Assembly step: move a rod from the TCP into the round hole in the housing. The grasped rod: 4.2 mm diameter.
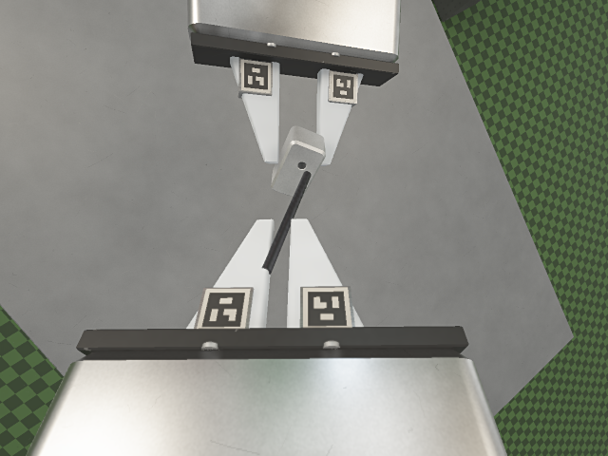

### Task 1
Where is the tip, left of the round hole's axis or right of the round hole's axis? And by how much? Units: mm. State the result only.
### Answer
Right, 3 mm

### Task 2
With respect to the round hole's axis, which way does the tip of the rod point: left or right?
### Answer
Right

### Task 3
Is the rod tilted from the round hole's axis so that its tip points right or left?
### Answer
Right
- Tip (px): (307, 174)
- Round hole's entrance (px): (301, 165)
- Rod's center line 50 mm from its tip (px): (276, 246)
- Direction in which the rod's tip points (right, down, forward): [0.25, -0.69, 0.68]
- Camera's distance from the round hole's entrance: 16.4 cm
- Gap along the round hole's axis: 9 mm
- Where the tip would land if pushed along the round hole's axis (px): (307, 164)
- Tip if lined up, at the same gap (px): (301, 175)
